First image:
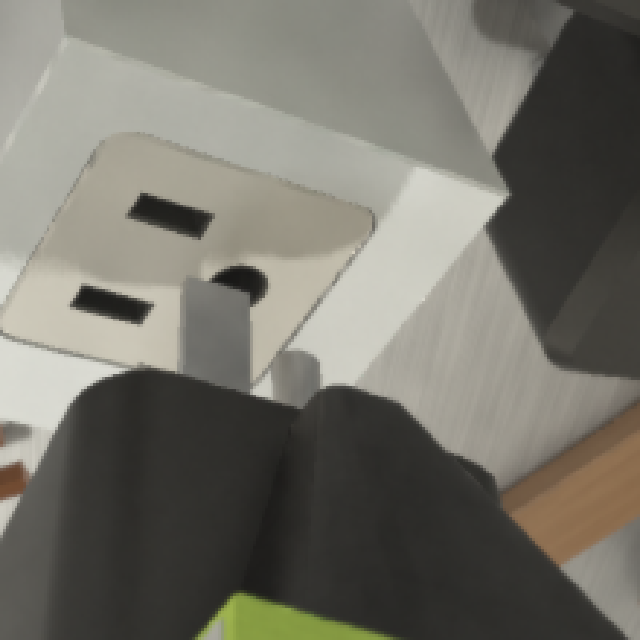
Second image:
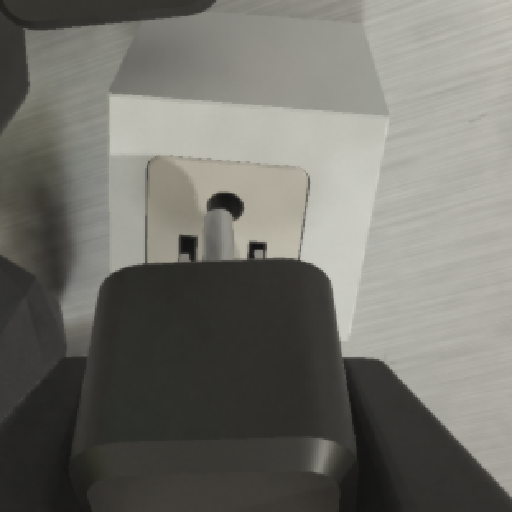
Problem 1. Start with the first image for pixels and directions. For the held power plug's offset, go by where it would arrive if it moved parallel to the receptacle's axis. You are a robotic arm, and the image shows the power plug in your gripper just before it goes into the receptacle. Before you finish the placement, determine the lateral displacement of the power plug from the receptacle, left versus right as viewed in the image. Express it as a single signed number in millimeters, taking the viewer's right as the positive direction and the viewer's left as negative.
+3.6 mm
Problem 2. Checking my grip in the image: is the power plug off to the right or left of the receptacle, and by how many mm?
Right, 3.6 mm
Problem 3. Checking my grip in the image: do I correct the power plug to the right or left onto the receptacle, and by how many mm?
Left, 3.6 mm
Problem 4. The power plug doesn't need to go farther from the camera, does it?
No, it doesn't.
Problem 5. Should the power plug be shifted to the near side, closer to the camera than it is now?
Yes
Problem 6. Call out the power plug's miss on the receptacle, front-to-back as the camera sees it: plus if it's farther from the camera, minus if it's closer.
+2.6 mm
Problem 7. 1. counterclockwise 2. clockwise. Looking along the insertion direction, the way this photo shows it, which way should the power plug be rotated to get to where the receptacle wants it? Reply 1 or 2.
2
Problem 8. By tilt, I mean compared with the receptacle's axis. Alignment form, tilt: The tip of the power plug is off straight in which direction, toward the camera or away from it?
The tip is off straight by 2° away from the camera.
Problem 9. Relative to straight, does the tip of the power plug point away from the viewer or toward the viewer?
away
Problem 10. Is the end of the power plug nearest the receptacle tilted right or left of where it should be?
right
